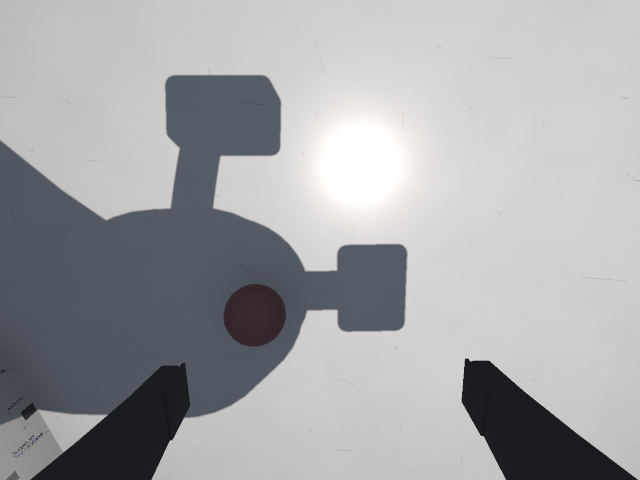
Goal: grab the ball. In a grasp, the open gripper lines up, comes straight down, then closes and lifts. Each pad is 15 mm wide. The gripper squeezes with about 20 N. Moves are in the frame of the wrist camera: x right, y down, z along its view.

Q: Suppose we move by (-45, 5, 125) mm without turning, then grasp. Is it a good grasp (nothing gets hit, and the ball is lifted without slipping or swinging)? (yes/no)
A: yes

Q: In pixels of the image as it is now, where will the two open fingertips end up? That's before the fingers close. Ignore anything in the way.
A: (189, 315) and (317, 313)
